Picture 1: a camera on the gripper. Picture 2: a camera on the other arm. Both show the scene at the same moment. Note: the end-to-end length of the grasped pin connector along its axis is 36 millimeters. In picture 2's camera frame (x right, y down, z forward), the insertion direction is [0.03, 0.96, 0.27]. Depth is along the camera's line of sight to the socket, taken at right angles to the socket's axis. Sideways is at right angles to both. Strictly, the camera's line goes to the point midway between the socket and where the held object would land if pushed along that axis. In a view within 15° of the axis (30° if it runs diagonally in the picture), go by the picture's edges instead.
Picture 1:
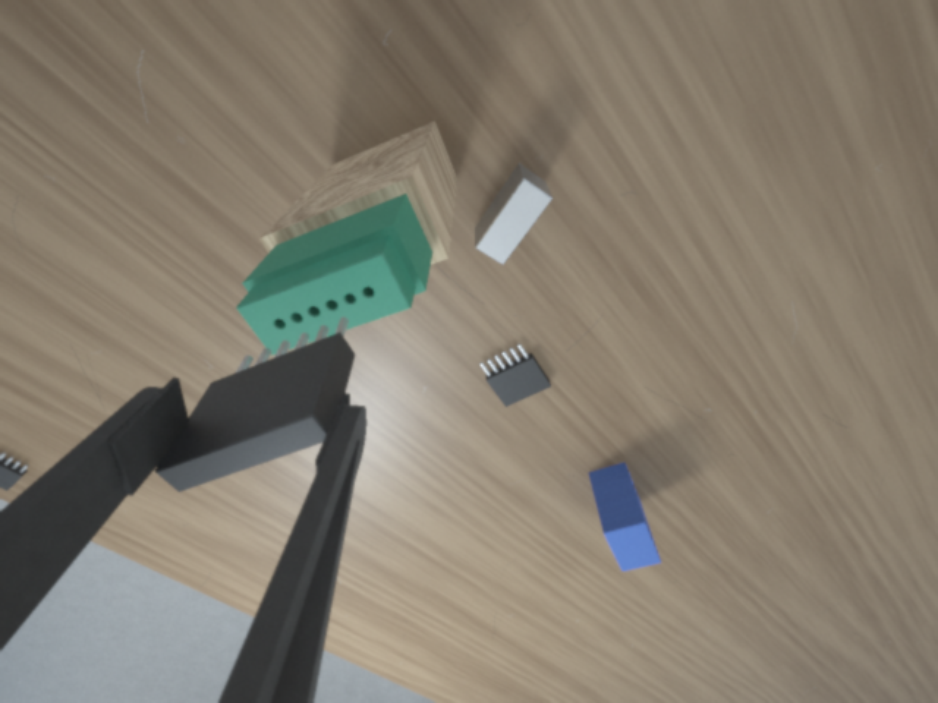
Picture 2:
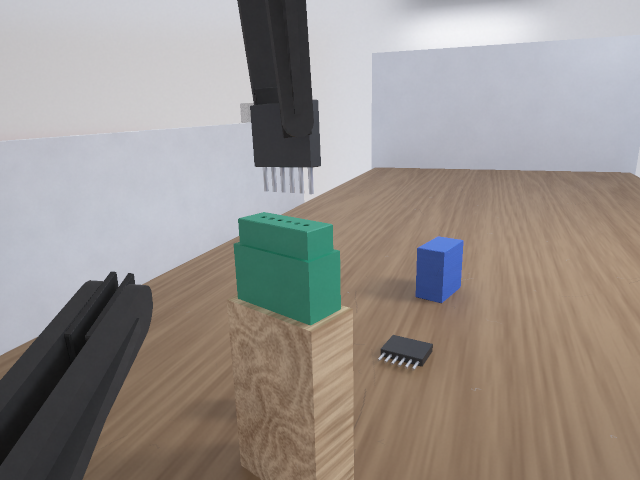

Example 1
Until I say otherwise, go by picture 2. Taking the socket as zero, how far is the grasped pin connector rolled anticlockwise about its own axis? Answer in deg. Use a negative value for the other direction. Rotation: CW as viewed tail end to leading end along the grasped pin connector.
1

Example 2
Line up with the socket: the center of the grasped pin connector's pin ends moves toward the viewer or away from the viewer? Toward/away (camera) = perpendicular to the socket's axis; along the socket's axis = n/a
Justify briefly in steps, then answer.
Picture 2: leading end at [288, 192], socket at [283, 220]
Picture 1: leading end at [295, 340], socket at [322, 308]
Let g be the gap along the axis, d the offset away from picture 2's camera, and s the offset to the right in picture 2
s ≈ 2.4 mm
In picture 2 it looks 11.6 mm out along the axis: 0.97 g + 0.23 d = 11.6
In picture 1 it looks -2.0 mm across the axis (right is positive): 0.99 d + 0.15 s = -2.0
Solving: g = 12.5 mm, d = -2.4 mm
Answer: Away

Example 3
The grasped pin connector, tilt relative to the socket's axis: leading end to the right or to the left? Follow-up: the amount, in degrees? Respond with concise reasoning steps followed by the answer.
Leading end at [288, 192]
20 mm back along its center line: [285, 142]
If it were straight, that would be at [285, 143]
The difference has a component of 0.8 px to the left
At about 2.5 px/mm, that's 0.8 / 2.5 = 0.3 mm
Its tail end leans asin(0.3 / 20) = 1° that way, so its leading end points to the right
Answer: Right, 1°

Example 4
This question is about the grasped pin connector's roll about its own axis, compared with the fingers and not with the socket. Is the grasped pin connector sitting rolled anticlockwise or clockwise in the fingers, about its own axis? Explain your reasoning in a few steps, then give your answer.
Across its leading end, its midline runs from [265, 191] to [312, 194]
Square in the fingers, that would run from [278, 189] to [299, 195]
So it's rolled about 28° anticlockwise
Answer: Anticlockwise

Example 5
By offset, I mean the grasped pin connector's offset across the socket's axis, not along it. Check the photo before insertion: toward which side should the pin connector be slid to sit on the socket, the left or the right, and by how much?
The left, 2.4 mm

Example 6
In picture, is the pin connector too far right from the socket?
Yes

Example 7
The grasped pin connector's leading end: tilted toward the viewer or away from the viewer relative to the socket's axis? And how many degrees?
Toward, 3°
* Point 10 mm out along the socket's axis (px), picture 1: [311, 329]
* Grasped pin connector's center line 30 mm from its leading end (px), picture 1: [252, 433]
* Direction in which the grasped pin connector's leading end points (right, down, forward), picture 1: [-0.04, -0.57, 0.82]
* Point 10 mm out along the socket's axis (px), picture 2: [282, 197]
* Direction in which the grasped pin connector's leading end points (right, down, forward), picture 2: [0.04, 0.97, 0.23]
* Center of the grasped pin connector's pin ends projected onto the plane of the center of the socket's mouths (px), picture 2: [289, 221]
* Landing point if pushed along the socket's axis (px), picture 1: [310, 312]
